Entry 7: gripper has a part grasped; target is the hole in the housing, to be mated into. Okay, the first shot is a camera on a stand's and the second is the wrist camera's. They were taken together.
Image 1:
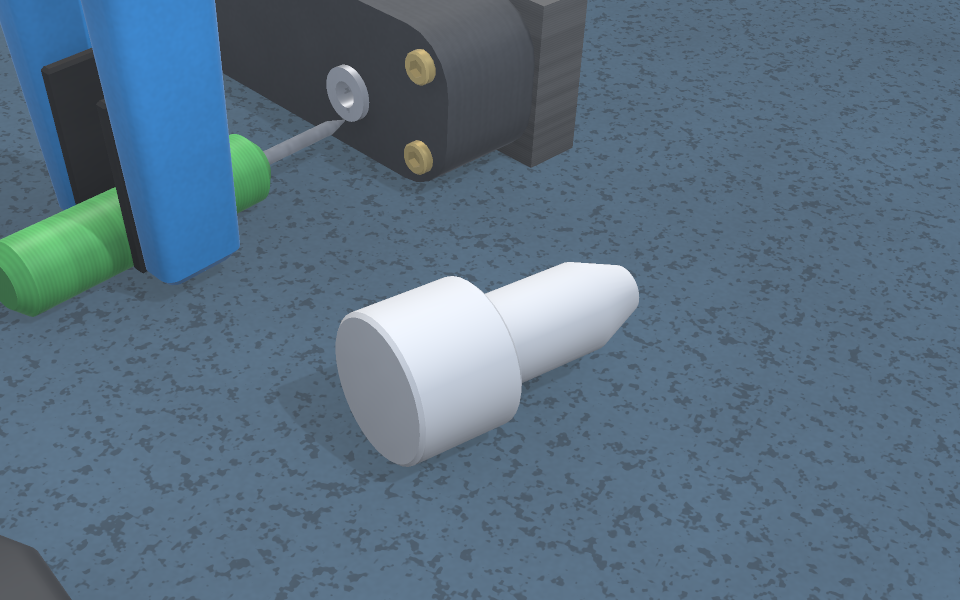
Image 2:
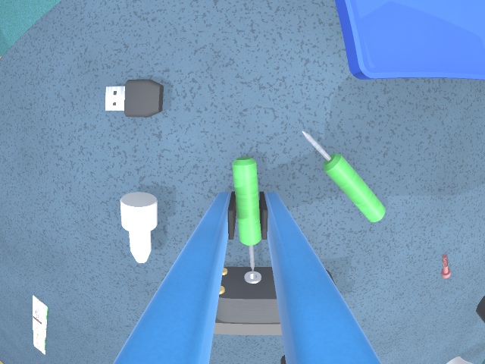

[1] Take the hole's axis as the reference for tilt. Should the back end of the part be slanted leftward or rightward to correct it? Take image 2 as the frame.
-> It should be slanted rightward.

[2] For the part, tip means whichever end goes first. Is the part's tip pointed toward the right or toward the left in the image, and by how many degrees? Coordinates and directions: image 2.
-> Toward the right, 4.1°

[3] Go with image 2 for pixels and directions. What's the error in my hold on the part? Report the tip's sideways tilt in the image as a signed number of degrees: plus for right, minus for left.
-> 4.1°

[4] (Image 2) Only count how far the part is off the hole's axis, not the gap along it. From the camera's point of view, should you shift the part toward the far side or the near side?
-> The near side
